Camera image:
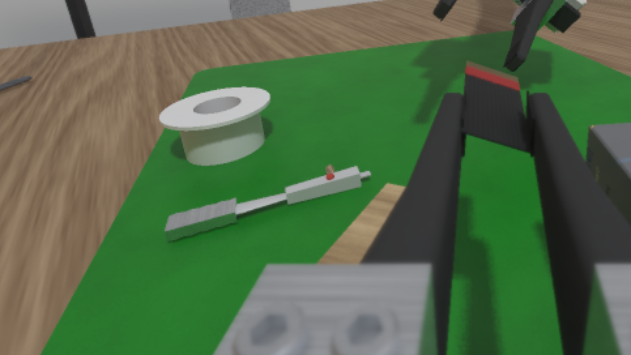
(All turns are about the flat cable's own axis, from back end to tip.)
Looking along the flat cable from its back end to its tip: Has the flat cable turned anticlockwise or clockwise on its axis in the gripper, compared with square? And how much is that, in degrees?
20.0° clockwise
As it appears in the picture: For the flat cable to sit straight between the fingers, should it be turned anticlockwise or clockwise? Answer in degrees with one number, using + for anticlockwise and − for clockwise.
20.0
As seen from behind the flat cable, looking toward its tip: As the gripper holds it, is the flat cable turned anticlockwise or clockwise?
Clockwise
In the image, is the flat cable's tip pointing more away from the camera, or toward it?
Away
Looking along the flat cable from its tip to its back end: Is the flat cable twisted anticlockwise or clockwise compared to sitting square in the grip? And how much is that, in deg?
20.0° anticlockwise
